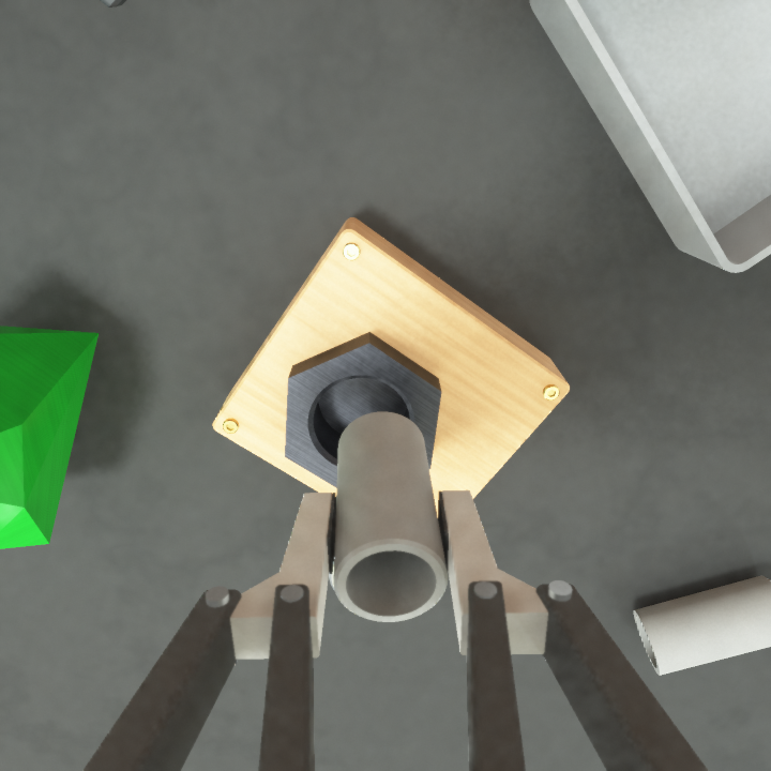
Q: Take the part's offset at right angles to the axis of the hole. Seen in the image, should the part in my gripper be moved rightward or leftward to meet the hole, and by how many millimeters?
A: Leftward, 6.5 mm

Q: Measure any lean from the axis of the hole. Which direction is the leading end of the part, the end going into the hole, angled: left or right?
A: left

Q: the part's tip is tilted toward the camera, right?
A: yes

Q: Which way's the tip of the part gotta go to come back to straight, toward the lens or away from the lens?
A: Away

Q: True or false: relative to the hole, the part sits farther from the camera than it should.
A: True

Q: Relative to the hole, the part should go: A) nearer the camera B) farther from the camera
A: A

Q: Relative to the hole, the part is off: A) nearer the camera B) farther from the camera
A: B
